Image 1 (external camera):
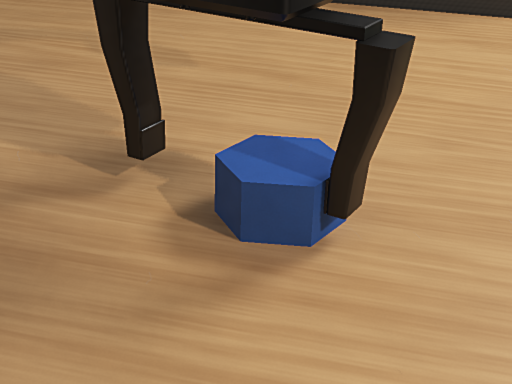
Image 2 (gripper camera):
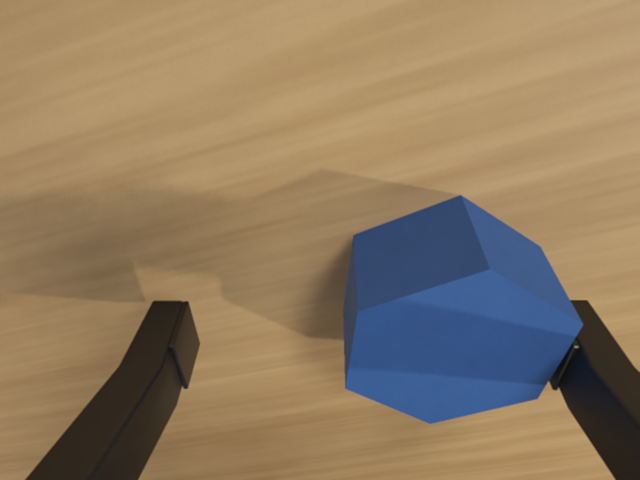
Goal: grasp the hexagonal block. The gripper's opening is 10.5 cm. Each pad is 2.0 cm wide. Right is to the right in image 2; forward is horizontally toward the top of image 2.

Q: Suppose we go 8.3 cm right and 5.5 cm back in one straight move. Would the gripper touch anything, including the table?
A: No
